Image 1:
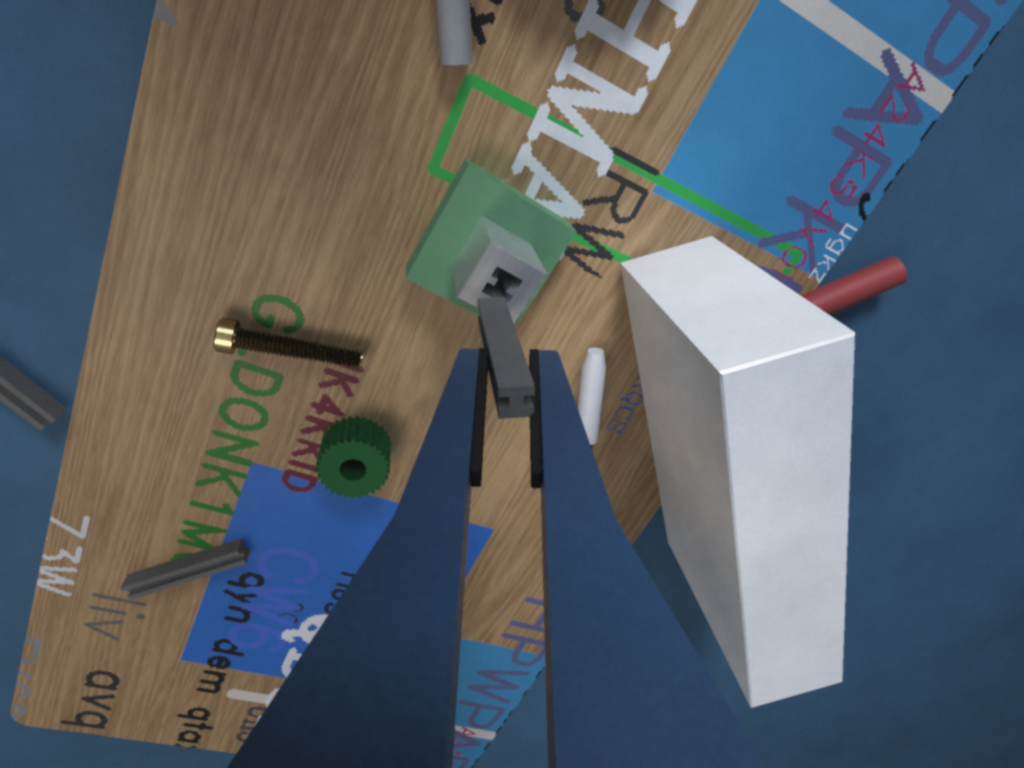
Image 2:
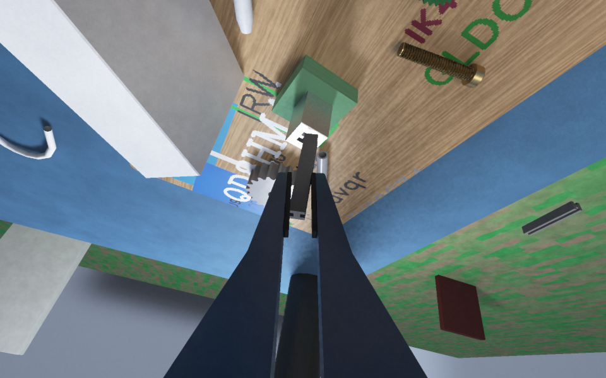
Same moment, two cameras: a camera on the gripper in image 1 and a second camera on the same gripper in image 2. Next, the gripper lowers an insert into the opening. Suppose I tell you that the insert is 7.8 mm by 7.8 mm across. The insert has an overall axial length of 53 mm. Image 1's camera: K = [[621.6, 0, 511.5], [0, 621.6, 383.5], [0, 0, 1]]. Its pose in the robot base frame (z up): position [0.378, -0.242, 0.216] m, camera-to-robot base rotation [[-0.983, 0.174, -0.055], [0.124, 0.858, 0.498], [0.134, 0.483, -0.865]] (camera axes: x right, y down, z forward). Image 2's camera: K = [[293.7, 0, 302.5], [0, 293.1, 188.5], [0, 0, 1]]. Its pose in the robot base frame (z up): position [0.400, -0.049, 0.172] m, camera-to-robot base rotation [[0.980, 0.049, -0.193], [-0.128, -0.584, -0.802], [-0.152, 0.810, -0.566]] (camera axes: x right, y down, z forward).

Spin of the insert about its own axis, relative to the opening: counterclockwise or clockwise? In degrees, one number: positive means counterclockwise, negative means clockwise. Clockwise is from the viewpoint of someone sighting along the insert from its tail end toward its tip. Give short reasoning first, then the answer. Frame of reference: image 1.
Across its tip, its midline runs from [477, 311] to [504, 309]
Matched to the opening, that would run from [479, 304] to [502, 316]
So it's rolled about 32° counterclockwise
=> 32
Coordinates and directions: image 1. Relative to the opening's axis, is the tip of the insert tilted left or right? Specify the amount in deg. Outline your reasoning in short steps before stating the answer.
Tip at [491, 310]
50 mm back along its center line: [514, 396]
If it were straight, that would be at [514, 396]
The difference has a component of 0.0 px left
At about 4.51 px/mm, that's 0.0 / 4.51 = 0.0 mm
Its tail end leans asin(0.0 / 50) = 0° that way
=> 0°
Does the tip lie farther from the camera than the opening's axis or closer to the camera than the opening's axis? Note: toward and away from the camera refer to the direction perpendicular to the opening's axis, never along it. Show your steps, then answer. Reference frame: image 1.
Image 1: tip at [491, 310], opening at [502, 286]
Image 2: tip at [311, 138], opening at [306, 139]
Let g be the gap along the axis, d the offset away from image 1's camera, and s the offset to the right in image 1
s ≈ -5.1 mm
In image 1 it looks 5.6 mm out along the axis: 0.36 g + 0.93 d + 0.04 s = 5.6
In image 2 it looks -1.1 mm out along the axis: 0.72 g - 0.64 d + 0.28 s = -1.1
Solving: g = 4.5 mm, d = 4.5 mm
=> farther
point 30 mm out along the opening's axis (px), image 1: [516, 327]
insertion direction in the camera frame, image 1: [-0.13, -0.48, 0.87]
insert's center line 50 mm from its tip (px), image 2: [297, 210]
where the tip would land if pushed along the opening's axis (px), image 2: [312, 133]
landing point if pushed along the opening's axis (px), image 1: [489, 304]
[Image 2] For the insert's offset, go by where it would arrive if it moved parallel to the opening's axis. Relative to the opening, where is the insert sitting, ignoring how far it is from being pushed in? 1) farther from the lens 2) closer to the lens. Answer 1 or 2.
2
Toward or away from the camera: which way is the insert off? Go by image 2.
Toward the camera
